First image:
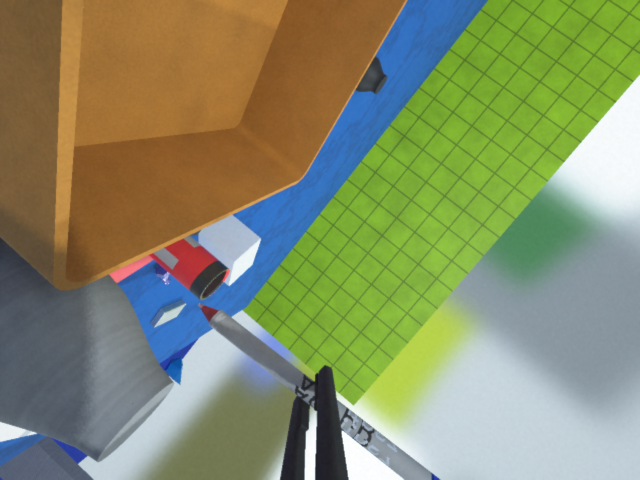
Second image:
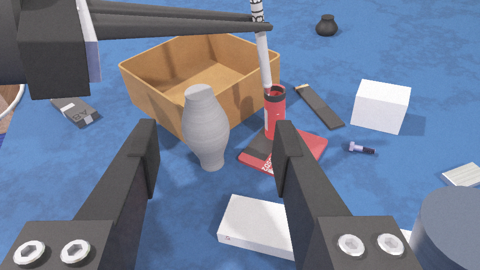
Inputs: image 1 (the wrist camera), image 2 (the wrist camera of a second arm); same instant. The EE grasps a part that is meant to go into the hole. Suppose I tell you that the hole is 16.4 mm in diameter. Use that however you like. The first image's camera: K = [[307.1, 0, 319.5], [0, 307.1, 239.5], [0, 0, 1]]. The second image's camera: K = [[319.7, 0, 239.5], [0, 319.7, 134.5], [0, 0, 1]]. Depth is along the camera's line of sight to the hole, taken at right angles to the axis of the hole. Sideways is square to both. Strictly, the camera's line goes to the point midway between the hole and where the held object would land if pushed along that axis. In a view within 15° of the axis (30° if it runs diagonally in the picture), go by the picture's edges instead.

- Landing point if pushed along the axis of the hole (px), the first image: (195, 301)
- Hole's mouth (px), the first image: (215, 284)
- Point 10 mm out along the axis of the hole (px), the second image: (274, 80)
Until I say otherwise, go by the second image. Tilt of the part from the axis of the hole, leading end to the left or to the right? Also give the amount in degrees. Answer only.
6 degrees right
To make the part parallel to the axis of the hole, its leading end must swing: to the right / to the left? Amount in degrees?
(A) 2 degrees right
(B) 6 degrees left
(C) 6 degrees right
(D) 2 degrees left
B
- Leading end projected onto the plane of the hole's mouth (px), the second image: (268, 97)
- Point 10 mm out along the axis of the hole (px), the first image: (230, 297)
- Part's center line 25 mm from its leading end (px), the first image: (239, 336)
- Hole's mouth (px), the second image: (274, 90)
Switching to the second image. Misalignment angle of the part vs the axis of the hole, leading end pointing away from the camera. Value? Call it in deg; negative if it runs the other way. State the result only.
-3
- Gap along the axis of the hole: 2.0 mm
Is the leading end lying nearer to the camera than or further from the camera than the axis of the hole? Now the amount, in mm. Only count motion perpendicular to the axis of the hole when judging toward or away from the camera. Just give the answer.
11.4 mm nearer
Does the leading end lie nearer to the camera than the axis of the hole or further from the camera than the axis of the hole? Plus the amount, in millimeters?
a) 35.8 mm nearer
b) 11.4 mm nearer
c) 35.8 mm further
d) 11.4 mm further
b
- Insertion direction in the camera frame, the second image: [0.08, 0.73, 0.68]
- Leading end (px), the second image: (268, 95)
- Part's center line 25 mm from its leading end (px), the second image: (265, 70)
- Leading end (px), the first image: (198, 304)
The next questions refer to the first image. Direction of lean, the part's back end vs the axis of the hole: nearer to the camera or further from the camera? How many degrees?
6 degrees nearer
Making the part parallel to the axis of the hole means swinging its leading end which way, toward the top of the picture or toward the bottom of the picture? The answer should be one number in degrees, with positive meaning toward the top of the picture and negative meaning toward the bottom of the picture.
3
